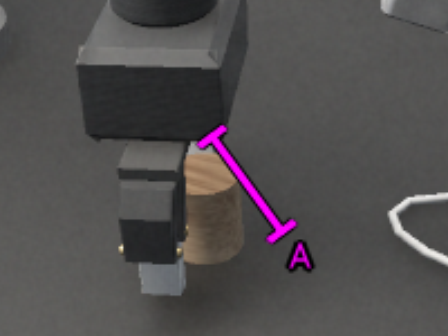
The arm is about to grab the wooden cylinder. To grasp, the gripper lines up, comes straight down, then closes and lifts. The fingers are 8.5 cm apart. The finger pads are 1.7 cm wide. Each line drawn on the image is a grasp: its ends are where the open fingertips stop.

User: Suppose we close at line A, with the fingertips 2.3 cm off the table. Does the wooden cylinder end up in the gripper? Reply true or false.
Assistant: false
